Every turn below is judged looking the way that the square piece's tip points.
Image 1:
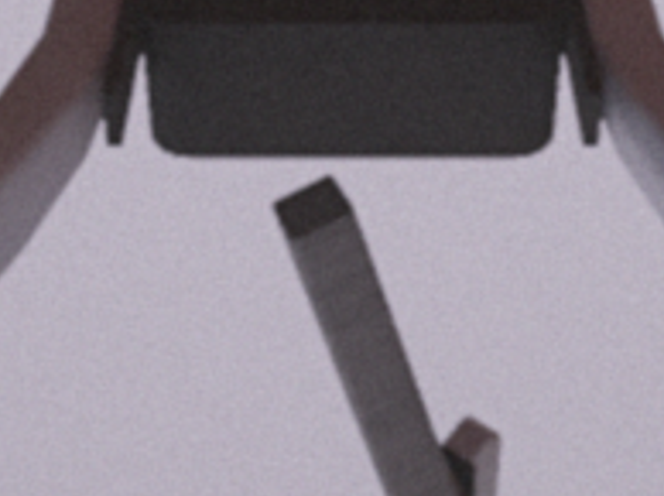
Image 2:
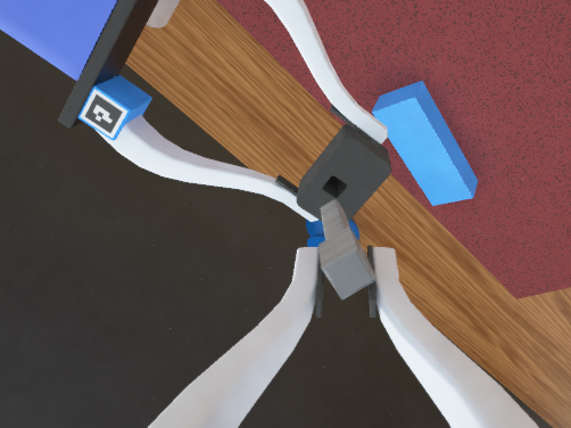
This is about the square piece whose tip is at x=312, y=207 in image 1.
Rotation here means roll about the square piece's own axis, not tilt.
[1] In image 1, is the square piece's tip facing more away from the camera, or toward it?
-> Toward

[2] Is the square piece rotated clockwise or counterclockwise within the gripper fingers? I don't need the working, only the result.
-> Counterclockwise

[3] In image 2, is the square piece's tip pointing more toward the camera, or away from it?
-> Away

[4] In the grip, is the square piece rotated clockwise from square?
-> No
